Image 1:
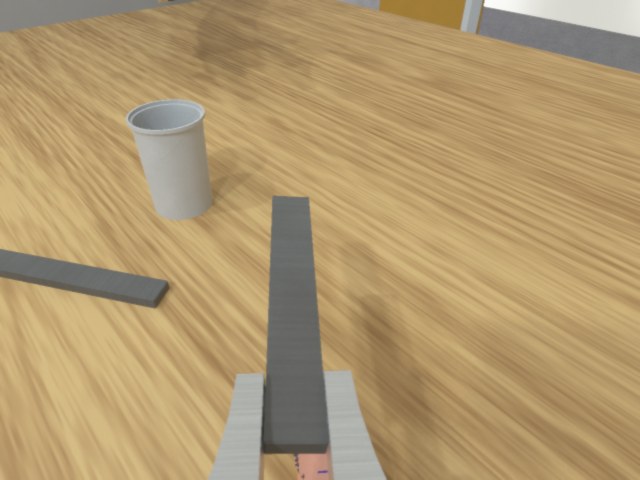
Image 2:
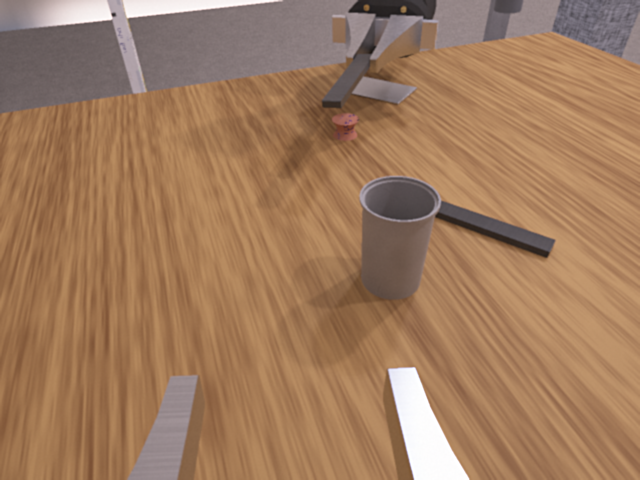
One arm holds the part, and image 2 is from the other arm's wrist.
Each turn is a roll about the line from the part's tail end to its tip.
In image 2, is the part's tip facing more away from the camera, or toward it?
Toward
